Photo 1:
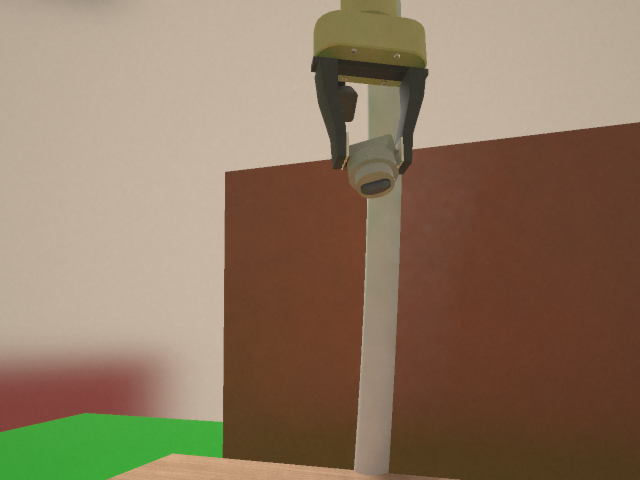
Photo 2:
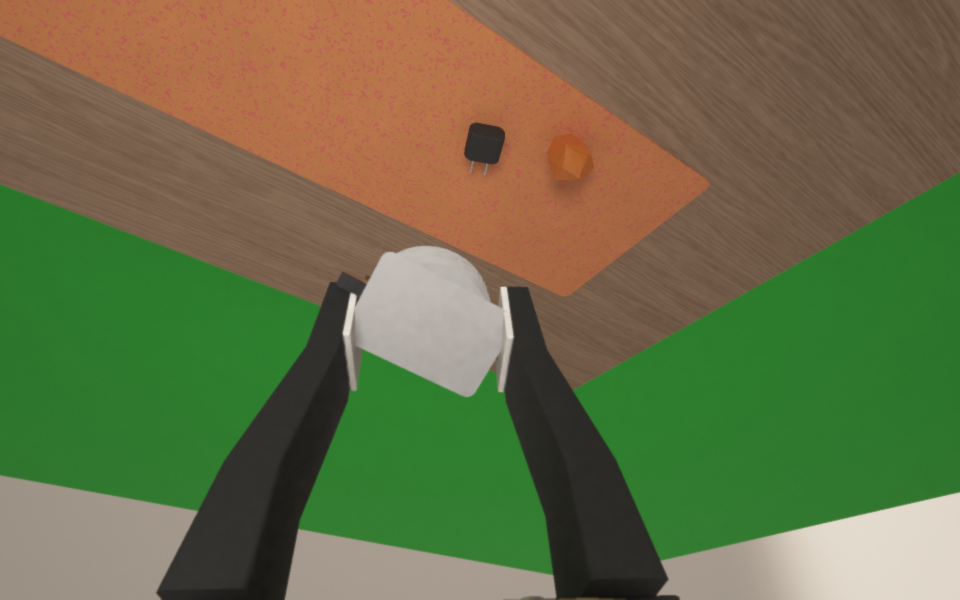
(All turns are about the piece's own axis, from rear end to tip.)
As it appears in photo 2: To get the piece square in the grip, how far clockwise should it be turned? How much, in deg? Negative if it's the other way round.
-27
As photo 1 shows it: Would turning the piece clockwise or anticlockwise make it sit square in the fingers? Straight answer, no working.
clockwise
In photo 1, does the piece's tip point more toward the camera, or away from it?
toward
